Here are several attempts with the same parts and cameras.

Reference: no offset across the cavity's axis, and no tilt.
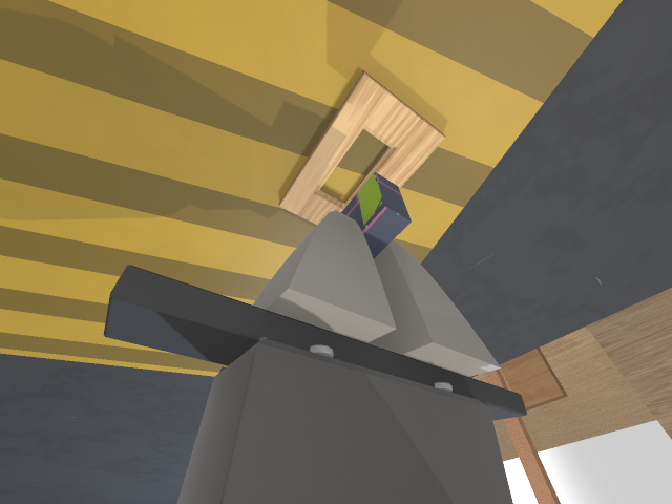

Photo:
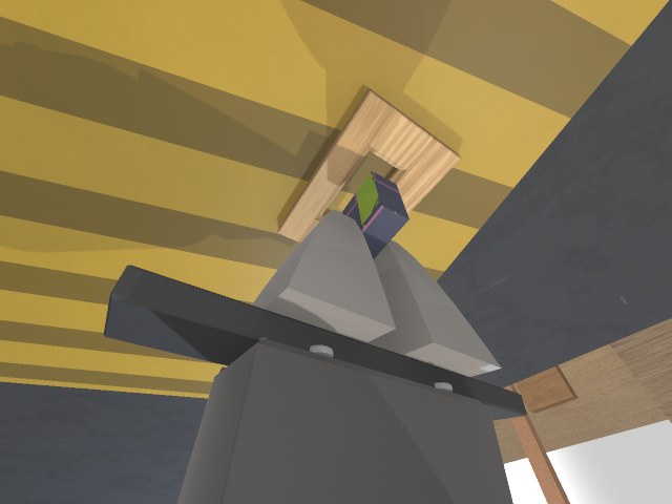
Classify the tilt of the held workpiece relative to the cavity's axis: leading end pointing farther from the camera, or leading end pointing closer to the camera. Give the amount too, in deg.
0°

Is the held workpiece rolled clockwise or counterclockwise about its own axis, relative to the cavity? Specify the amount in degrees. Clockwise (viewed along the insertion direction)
3° counterclockwise

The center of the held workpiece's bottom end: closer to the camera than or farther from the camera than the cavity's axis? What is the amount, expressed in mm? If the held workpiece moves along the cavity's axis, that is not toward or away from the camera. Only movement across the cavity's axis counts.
1.5 mm closer

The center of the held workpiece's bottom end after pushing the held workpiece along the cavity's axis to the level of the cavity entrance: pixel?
(357, 193)

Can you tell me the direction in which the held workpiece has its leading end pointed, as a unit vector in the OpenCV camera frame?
[-0.05, -0.68, 0.74]
